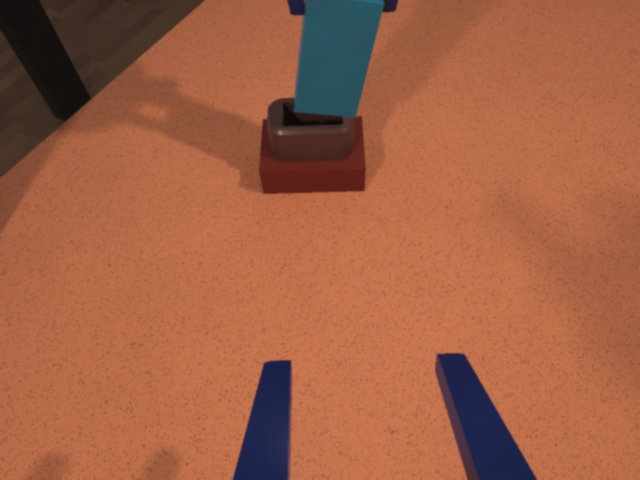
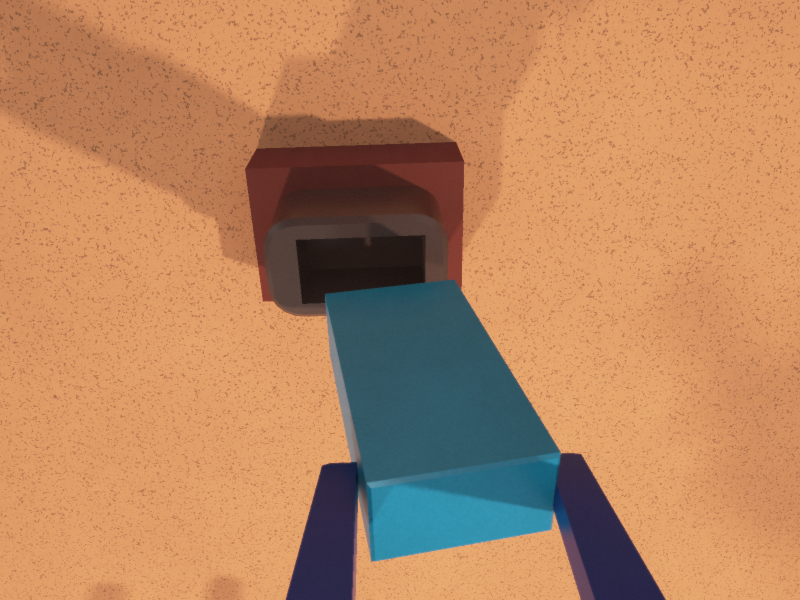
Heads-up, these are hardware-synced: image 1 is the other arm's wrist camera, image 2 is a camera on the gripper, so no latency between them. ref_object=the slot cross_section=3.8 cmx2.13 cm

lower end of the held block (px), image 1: [324, 103]
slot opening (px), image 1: [312, 113]
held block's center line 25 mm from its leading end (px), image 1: [330, 70]
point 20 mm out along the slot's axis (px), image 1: [311, 88]
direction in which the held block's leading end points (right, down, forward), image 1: [-0.13, 0.54, 0.83]
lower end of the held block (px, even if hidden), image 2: [391, 316]
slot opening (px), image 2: [362, 270]
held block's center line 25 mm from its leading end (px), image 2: [409, 363]
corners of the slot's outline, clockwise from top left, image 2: [295, 239], [425, 235], [425, 299], [302, 303]
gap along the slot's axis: 15 mm
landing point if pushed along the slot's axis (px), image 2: [390, 292]
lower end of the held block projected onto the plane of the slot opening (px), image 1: [325, 121]
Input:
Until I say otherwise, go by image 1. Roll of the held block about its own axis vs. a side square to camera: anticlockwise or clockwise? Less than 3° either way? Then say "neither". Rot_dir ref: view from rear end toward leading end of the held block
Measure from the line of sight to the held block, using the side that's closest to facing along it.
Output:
anticlockwise
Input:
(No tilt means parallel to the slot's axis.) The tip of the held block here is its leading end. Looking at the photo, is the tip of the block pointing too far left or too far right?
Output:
It's pointing too far left.
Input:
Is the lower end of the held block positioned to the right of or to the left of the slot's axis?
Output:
right
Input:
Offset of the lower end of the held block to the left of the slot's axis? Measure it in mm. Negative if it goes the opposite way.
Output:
-8
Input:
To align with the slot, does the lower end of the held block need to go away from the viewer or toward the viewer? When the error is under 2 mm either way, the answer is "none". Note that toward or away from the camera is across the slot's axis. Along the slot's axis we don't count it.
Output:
away
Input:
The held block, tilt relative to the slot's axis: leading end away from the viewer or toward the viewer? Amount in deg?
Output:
1° away
